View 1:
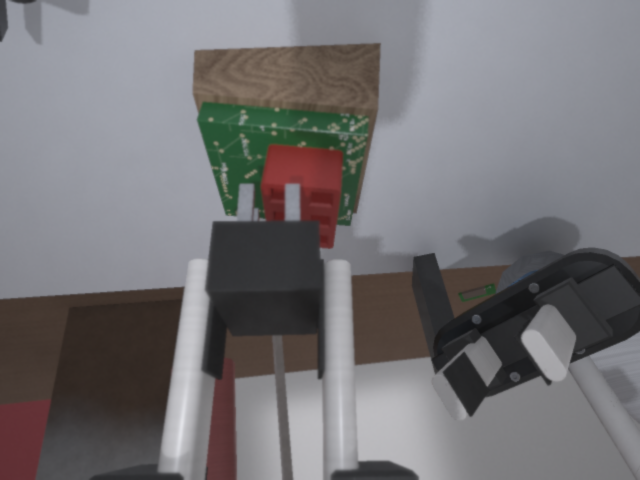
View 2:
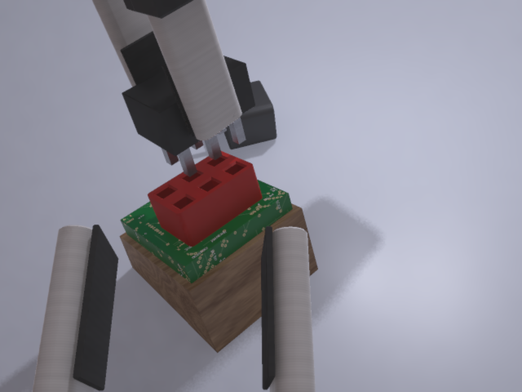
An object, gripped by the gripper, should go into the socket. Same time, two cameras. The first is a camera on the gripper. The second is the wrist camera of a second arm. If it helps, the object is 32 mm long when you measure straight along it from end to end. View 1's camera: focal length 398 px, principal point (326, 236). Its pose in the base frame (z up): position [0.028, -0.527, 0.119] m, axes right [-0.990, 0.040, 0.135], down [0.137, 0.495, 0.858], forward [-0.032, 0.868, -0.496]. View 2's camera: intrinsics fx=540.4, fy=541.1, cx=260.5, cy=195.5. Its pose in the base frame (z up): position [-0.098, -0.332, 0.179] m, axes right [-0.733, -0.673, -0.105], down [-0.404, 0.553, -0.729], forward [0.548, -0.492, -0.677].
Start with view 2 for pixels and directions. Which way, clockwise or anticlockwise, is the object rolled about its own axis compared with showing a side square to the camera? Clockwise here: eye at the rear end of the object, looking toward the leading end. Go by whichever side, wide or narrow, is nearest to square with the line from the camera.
anticlockwise
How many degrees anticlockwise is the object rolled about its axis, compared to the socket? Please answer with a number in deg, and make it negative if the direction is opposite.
0.0
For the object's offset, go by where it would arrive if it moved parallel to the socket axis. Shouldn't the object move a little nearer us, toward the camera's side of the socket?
Yes
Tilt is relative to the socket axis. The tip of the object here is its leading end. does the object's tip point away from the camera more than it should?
yes
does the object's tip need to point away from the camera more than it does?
no
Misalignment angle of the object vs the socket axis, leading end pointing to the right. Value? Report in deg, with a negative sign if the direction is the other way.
-1.3
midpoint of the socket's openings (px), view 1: (301, 220)
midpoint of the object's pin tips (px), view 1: (273, 211)
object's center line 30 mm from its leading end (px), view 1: (270, 310)
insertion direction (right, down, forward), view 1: [0.07, -0.86, 0.51]
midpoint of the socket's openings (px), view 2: (200, 179)
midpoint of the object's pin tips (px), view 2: (206, 151)
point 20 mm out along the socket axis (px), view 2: (183, 132)
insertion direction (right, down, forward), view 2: [0.24, 0.81, 0.54]
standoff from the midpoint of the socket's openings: 4.6 mm
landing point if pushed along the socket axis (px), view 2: (209, 161)
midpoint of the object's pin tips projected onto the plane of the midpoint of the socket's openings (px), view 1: (275, 199)
